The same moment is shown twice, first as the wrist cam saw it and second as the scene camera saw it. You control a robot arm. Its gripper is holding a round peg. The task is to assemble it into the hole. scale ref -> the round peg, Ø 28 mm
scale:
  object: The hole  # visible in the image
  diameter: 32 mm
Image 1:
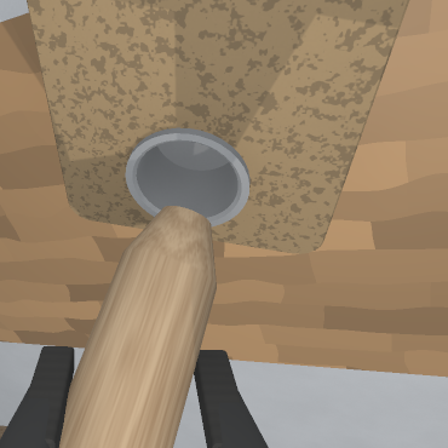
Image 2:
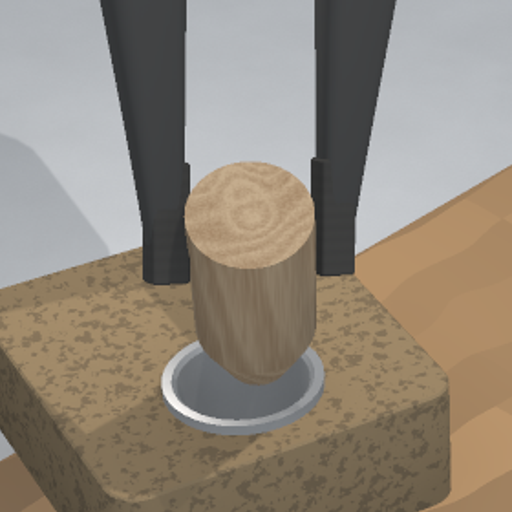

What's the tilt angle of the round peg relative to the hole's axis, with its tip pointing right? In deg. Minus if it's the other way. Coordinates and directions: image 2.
0
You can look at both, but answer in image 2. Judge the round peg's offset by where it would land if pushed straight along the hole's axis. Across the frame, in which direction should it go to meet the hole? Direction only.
left
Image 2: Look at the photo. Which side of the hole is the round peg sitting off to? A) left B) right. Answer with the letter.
B
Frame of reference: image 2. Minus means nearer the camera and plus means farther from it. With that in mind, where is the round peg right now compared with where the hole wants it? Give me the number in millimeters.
-4.4 mm
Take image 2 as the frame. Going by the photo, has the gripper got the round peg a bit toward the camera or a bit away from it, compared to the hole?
A bit toward the camera, 4.4 mm.
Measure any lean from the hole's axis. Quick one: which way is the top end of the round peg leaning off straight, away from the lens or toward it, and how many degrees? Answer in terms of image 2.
Toward the lens, 24°
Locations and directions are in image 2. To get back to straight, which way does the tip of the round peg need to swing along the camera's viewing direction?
Toward the camera
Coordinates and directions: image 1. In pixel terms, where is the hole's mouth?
(185,184)
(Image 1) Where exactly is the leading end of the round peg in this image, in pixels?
(186,218)
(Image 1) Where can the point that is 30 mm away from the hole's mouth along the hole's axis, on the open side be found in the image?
(166,262)
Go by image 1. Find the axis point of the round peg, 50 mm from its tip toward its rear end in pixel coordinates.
(125,398)
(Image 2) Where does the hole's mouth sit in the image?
(243,376)
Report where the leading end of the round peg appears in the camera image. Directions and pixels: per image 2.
(258,357)
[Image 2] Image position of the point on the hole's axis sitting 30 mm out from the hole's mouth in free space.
(235,275)
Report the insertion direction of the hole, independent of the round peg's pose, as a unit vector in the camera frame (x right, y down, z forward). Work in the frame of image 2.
[-0.06, 0.82, 0.56]
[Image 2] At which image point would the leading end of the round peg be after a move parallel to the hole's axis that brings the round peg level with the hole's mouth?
(260,386)
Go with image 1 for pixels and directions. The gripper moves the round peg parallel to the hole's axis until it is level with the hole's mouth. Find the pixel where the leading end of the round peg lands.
(190,198)
